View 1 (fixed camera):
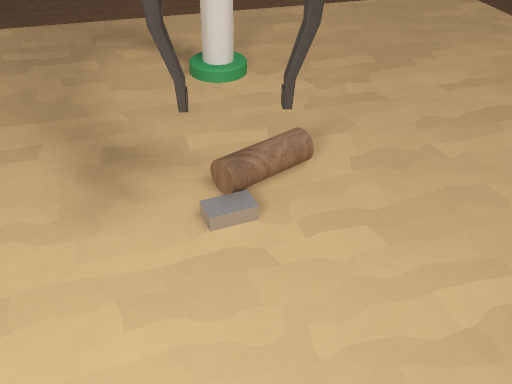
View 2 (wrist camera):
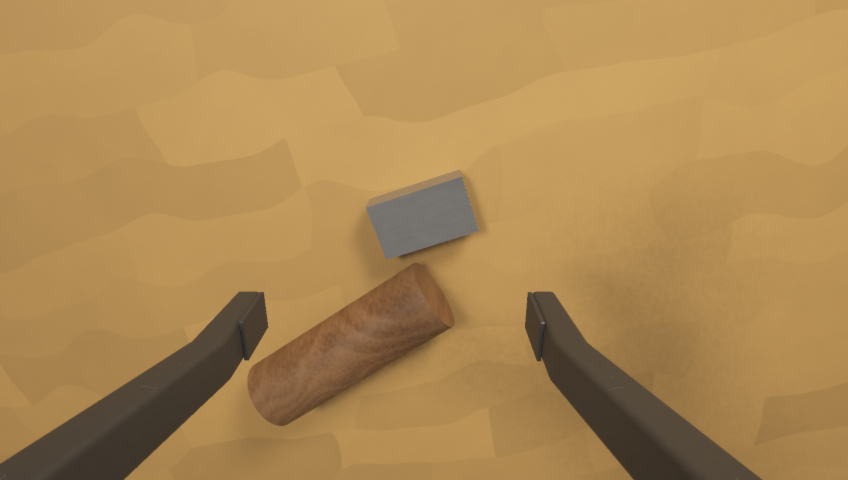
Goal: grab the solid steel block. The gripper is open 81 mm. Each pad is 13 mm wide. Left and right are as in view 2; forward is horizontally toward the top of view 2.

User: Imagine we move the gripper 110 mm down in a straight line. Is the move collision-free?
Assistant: Yes.
